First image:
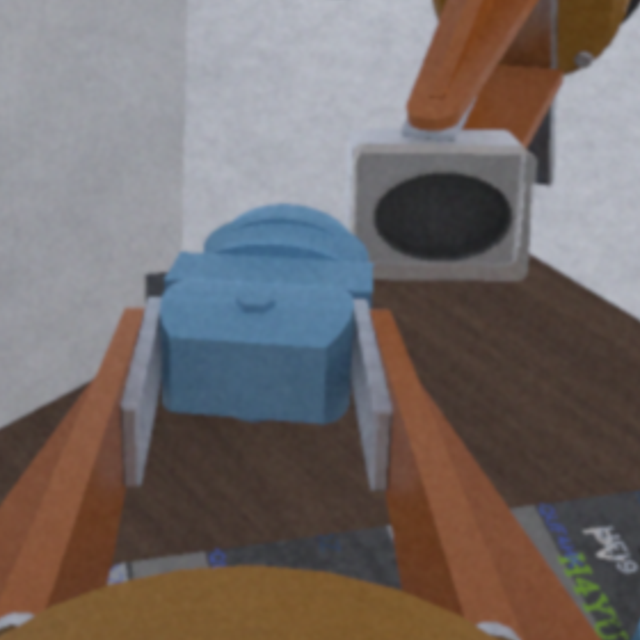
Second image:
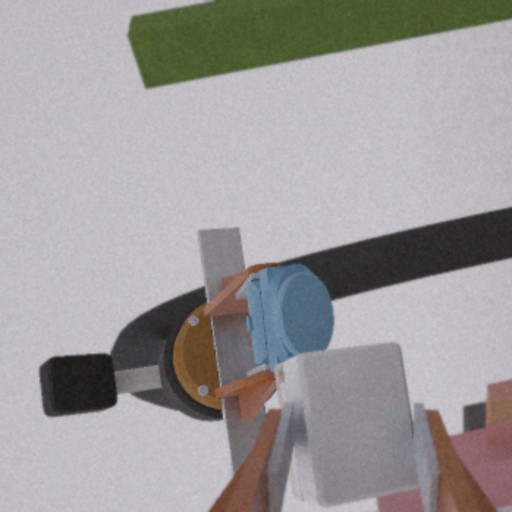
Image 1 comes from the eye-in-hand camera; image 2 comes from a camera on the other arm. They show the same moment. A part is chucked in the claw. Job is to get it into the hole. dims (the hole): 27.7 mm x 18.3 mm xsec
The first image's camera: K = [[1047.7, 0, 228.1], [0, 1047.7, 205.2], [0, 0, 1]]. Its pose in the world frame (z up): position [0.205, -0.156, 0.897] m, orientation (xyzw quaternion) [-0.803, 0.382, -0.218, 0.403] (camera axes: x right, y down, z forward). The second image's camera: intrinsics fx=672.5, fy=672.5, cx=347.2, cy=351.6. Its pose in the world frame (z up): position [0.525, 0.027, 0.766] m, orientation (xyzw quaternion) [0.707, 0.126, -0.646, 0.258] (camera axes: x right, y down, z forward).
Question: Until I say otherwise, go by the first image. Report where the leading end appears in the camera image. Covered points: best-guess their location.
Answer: (288,241)
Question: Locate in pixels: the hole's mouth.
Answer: (442,217)
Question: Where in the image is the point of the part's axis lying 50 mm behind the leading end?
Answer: (255,352)
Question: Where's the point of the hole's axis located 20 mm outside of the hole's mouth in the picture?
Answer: (460,248)
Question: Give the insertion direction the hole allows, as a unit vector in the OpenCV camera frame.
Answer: [0.03, -0.28, 0.96]
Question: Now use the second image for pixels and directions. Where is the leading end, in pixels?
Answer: (308,315)
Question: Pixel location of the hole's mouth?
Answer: (331,424)
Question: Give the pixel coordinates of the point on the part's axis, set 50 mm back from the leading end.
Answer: (272,321)
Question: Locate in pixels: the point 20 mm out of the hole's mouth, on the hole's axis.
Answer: (311,425)
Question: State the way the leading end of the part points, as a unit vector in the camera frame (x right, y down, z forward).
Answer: [0.32, 0.01, -0.95]
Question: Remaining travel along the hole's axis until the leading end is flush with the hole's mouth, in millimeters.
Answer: 12 mm
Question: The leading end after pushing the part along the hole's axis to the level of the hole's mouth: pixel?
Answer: (320,308)
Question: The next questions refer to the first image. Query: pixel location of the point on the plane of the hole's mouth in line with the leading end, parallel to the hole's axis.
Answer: (287,224)
